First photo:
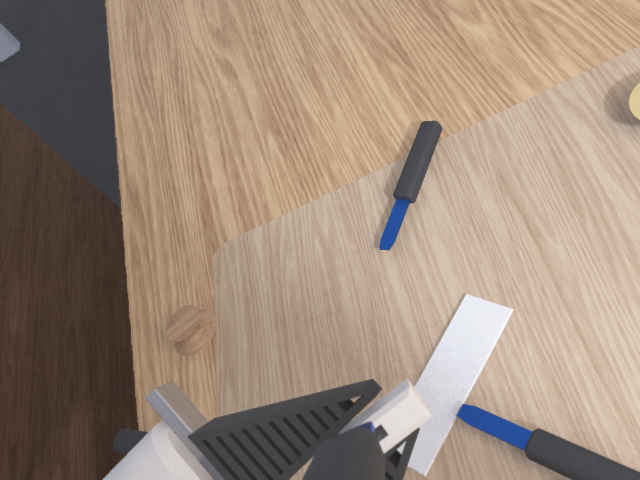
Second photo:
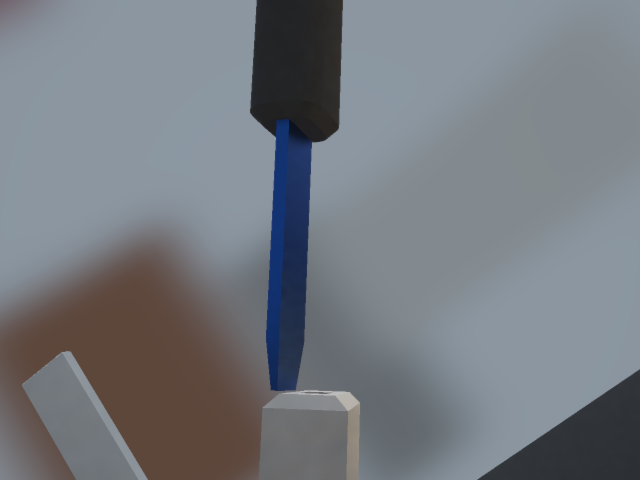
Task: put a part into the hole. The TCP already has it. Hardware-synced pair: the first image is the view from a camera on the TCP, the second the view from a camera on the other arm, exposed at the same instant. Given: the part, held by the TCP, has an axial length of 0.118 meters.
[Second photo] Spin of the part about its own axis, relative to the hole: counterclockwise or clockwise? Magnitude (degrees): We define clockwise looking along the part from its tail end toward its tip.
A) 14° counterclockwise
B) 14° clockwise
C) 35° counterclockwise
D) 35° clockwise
B

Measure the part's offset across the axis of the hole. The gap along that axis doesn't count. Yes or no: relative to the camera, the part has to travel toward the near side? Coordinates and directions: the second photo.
Yes

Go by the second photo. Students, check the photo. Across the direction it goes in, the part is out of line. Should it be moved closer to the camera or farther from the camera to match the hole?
Closer
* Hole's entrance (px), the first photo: (368,441)
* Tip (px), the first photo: (358,427)
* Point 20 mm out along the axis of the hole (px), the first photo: (366,454)
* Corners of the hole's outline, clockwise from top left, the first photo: (348,448), (380,424), (389,434), (356,459)
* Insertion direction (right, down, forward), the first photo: [0.10, 0.10, 0.99]
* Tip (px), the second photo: (283,390)
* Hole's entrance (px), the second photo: (317,392)
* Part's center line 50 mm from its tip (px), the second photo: (296,100)
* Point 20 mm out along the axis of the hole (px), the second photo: (321,269)
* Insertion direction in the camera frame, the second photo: [-0.03, 0.98, -0.20]
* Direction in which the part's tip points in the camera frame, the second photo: [-0.03, 0.98, -0.20]
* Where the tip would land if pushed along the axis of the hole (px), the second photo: (283,391)
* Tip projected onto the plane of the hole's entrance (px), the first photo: (358,427)
